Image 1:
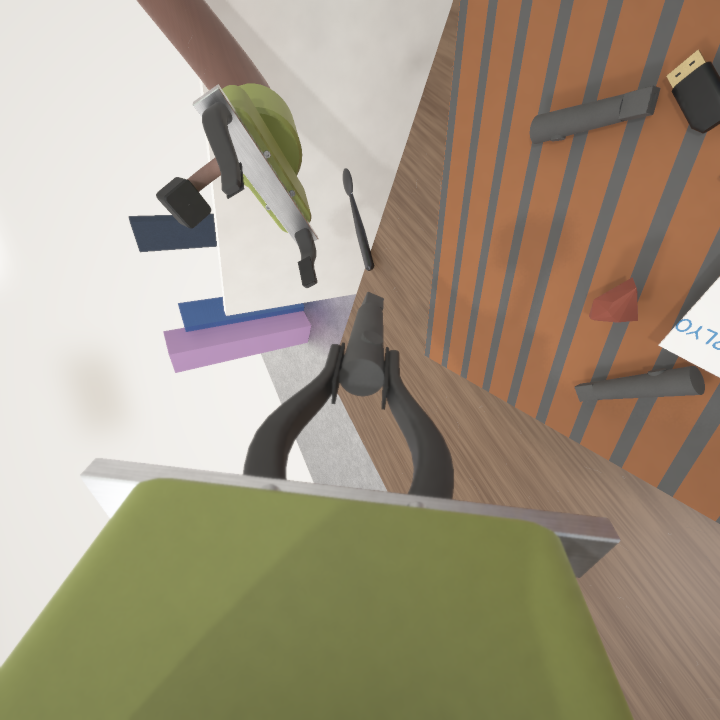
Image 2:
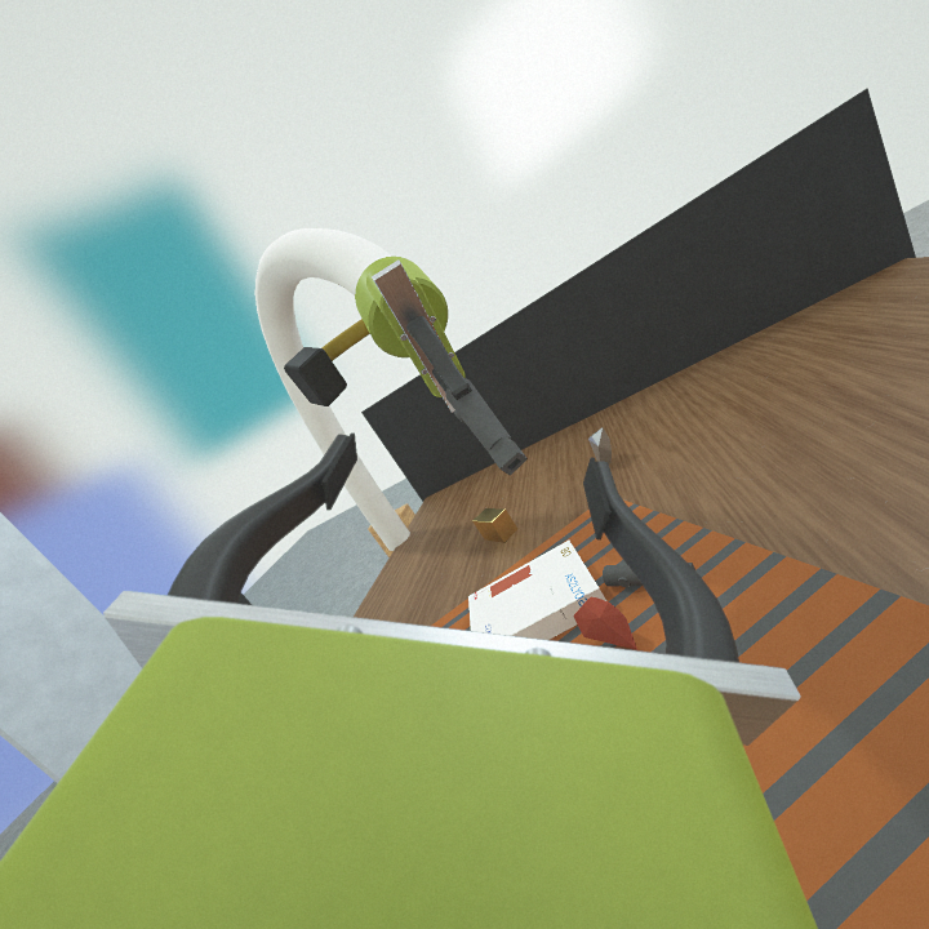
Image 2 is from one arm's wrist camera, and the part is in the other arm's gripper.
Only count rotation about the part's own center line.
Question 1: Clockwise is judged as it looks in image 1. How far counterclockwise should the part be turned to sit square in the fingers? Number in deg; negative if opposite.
18
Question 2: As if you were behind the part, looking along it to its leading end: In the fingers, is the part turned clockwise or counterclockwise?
clockwise
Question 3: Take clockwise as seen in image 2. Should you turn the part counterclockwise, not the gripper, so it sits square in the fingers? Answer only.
no
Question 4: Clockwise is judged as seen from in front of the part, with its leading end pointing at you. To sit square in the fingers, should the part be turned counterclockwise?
no
